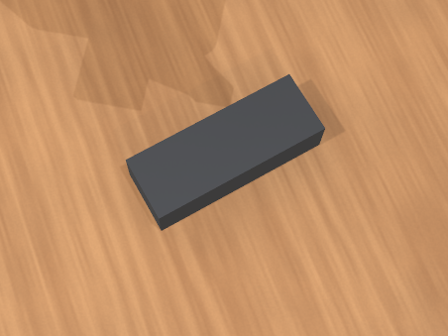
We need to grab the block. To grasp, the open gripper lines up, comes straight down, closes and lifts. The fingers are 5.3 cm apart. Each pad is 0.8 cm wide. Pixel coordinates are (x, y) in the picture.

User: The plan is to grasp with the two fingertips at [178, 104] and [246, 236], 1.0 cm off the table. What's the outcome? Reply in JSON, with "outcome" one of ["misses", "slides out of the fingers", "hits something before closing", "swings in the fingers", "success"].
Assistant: {"outcome": "success"}
